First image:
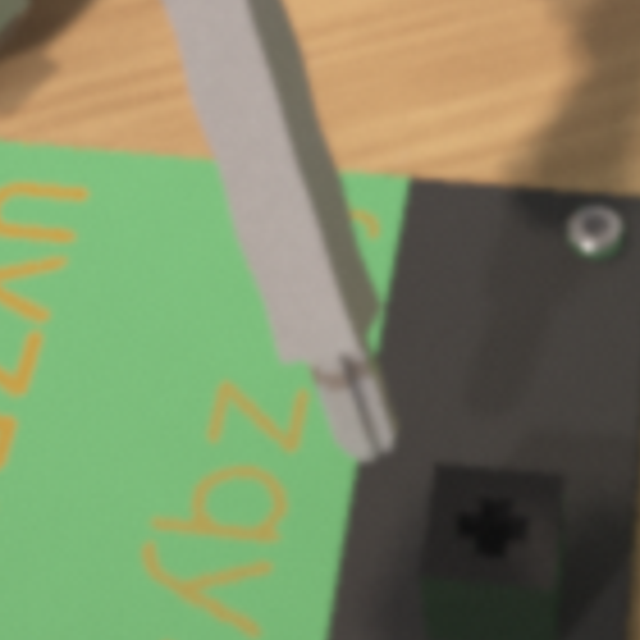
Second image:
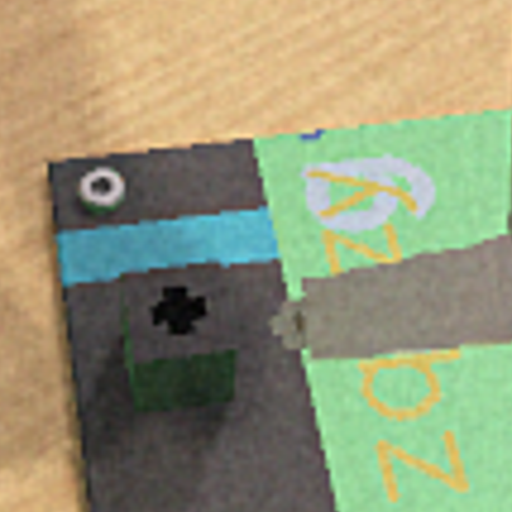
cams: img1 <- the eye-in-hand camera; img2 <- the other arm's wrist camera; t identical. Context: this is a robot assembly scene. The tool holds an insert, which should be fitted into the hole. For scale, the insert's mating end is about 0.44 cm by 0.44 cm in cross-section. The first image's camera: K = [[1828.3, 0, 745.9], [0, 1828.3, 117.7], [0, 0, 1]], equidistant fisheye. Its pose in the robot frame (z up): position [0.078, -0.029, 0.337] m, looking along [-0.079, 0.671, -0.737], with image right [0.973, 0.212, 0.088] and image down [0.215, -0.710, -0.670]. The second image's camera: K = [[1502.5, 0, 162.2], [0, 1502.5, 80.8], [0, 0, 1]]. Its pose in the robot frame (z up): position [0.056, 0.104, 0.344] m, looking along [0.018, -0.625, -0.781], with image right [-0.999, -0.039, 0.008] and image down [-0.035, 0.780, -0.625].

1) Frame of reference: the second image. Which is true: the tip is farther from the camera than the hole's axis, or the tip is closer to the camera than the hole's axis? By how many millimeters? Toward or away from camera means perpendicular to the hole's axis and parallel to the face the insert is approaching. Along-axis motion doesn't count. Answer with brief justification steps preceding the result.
The second image: tip at [286, 326], hole at [178, 310]
The first image: tip at [372, 449], hole at [493, 524]
Let g be the gap along the axis, d the offset away from the second image's camera, and s the offset to the right in the second image
s ≈ 10.1 mm
In the second image it looks -1.1 mm out along the axis: 0.5 g + 0.86 d - 0.06 s = -1.1
In the first image it looks 5.9 mm out along the axis: 0.49 g - 0.8 d + 0.34 s = 5.9
Solving: g = 2.1 mm, d = -1.8 mm
So: 1.8 mm closer
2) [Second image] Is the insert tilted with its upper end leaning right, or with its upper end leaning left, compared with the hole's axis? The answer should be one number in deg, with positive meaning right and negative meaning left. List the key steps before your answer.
Tip at [286, 326]
30 mm back along its center line: [467, 298]
If it were straight, that would be at [315, 130]
The difference has a component of 162.8 px right
At about 13.47 px/mm, that's 162.8 / 13.47 = 12.1 mm
Its upper end leans asin(12.1 / 30) = 24° that way, so its tip points left
So: 24
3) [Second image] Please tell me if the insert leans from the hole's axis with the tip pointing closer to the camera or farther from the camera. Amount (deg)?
23° farther
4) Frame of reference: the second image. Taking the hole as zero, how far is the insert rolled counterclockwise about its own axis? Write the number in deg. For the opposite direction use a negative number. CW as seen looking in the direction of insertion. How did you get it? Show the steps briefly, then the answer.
Across its tip, its midline runs from [285, 309] to [288, 343]
Matched to the hole, that would run from [285, 309] to [287, 343]
So it's rolled about 1° counterclockwise
So: 1
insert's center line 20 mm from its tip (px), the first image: [288, 202]
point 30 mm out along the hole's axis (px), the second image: [184, 116]
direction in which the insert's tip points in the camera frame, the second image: [-0.37, 0.22, 0.90]
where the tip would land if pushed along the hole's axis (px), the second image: [285, 337]
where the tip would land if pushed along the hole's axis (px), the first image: [374, 463]
